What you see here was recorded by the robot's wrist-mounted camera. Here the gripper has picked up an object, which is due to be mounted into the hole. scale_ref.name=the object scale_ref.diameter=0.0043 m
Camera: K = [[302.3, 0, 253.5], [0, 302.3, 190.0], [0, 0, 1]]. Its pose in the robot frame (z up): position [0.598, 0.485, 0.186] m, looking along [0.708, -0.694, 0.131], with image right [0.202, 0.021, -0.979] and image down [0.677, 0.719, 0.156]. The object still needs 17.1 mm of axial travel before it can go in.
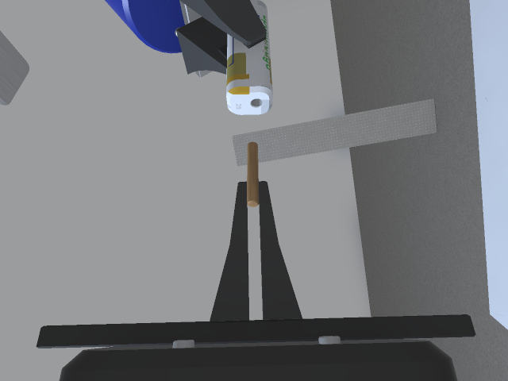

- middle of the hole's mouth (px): [256, 103]
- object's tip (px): [252, 144]
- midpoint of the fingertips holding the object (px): [252, 183]
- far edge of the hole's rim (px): [257, 107]
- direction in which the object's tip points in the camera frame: [-0.01, -0.84, 0.54]
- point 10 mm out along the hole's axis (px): [257, 123]
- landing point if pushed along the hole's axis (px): [251, 111]
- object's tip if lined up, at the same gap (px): [258, 137]

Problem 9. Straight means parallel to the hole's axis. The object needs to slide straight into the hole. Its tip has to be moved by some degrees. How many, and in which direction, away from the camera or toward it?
8 degrees, toward the camera.

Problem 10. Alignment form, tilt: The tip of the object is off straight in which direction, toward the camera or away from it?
The tip is off straight by 8° away from the camera.

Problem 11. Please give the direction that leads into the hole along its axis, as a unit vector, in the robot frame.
[-0.32, -0.95, -0.06]

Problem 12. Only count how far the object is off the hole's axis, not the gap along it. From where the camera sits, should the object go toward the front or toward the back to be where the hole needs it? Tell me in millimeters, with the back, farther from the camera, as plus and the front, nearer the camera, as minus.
-4.7 mm

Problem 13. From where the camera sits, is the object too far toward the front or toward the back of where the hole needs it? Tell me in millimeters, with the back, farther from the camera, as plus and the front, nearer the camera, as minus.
+4.7 mm

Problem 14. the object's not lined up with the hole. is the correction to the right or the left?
to the right

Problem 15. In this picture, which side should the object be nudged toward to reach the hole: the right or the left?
It should be nudged toward the right.

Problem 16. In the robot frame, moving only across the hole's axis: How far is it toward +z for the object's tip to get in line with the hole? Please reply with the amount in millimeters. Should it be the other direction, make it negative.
-3.0

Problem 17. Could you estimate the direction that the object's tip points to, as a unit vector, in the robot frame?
[-0.19, -0.98, -0.05]

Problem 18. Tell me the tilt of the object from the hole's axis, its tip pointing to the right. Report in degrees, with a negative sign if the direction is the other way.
1
